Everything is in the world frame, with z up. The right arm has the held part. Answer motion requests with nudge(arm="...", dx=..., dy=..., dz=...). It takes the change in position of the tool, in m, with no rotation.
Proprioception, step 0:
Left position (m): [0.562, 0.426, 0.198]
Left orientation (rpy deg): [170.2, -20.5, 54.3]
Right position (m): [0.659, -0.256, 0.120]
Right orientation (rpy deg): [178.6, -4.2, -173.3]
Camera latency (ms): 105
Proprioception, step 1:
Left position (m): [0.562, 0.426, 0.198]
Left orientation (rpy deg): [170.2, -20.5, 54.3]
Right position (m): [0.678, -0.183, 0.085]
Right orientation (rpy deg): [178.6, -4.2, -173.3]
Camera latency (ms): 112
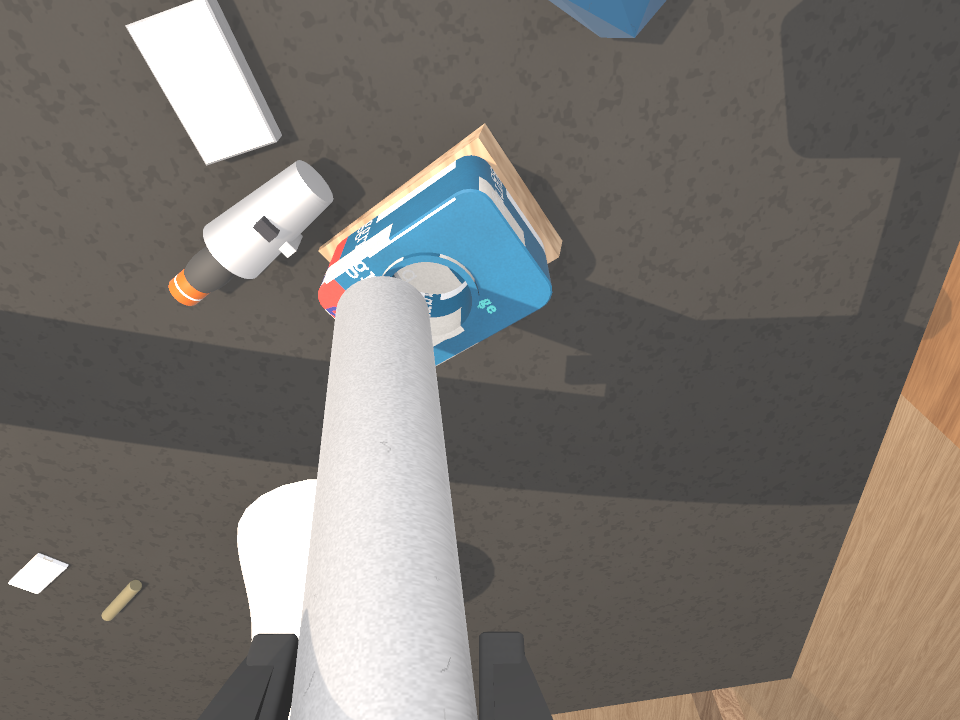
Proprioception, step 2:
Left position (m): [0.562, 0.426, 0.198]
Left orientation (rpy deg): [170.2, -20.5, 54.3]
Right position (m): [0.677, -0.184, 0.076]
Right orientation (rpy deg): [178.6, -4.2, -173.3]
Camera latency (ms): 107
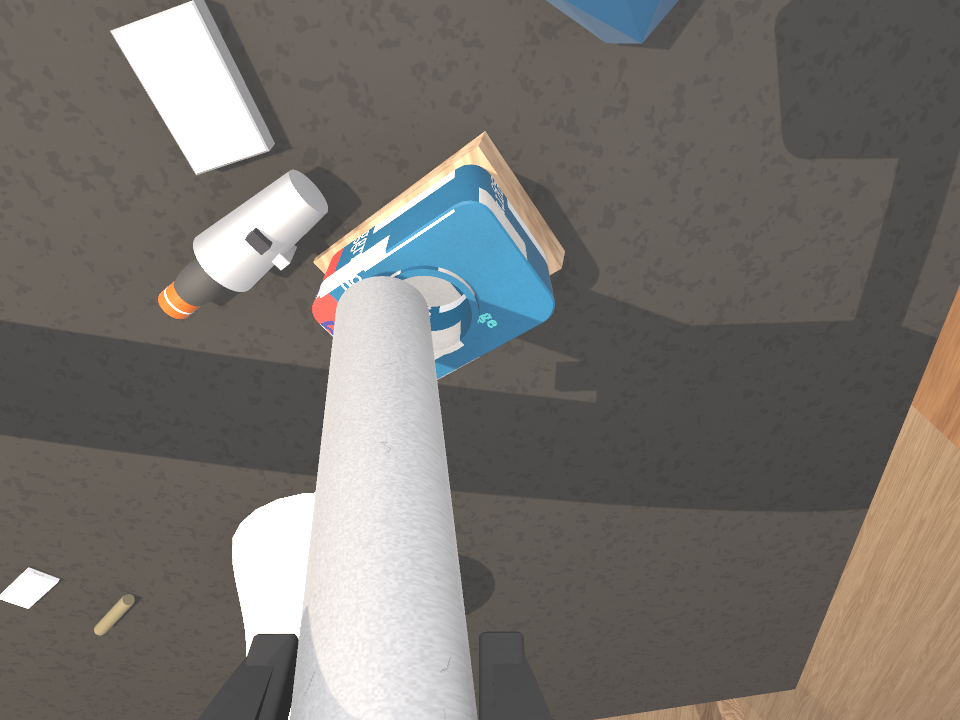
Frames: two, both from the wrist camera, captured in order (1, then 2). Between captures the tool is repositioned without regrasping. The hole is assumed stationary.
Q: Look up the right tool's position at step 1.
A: [0.678, -0.183, 0.085]
